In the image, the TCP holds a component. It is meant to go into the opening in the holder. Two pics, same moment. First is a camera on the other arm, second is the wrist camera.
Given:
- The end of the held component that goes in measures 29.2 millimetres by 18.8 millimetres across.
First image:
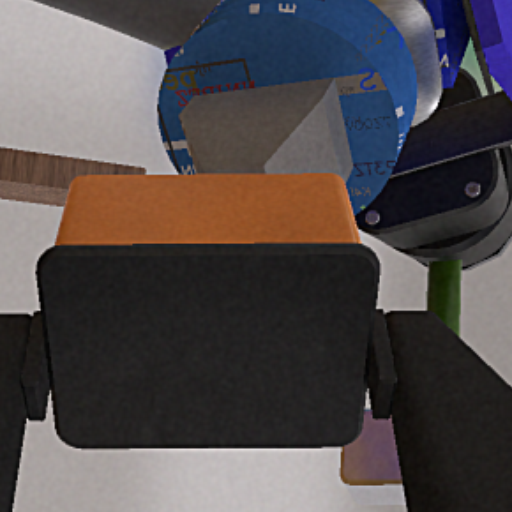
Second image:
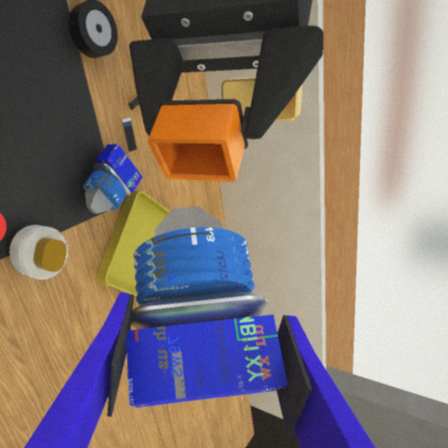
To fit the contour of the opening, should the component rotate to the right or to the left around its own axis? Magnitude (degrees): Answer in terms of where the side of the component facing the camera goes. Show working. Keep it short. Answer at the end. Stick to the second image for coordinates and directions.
Across its tip, its midline runs from (173, 213) to (198, 210)
Matched to the opening, that would run from (173, 214) to (198, 208)
So it's rolled about 15° to the right
Answer: 15° left

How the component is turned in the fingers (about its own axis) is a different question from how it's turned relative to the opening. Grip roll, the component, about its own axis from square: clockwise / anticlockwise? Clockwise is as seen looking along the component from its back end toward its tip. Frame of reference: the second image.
anticlockwise

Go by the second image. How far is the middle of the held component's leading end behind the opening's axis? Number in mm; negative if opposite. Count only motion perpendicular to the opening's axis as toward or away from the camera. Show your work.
The second image: tip at (185, 211), opening at (192, 161)
The first image: tip at (238, 186), opening at (207, 263)
Let g be the gap along the axis, d the offset away from the second image's camera, and s the offset to the right in the second image
s ≈ 4.1 mm
In the second image it looks 22.2 mm out along the axis: 0.79 g + 0.61 d - 0.01 s = 22.2
In the first image it looks 5.7 mm across the axis (right is positive): -0.44 d + 0.9 s = 5.7
Solving: g = 31.7 mm, d = -4.6 mm
Answer: -4.6

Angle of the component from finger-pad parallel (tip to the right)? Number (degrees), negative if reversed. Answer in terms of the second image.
-12

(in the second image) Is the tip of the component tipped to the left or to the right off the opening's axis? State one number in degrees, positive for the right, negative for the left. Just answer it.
-21

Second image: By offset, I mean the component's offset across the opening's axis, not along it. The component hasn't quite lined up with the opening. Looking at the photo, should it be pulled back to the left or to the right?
It should be pulled back to the left.
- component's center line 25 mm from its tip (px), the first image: (278, 122)
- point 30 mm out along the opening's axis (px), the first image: (207, 179)
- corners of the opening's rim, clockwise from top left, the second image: (155, 144), (220, 145), (228, 177), (169, 174)
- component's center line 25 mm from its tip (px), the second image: (191, 261)
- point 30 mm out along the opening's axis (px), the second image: (176, 210)
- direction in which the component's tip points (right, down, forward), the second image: [-0.12, -0.92, 0.38]
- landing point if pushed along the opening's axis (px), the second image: (202, 158)
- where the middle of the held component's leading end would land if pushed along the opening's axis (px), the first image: (244, 276)
